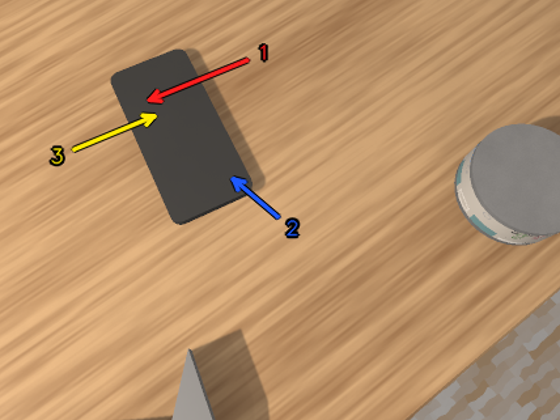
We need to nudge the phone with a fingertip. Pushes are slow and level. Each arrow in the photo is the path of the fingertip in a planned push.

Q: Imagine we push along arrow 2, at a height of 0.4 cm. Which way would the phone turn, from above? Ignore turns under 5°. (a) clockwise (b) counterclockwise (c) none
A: c
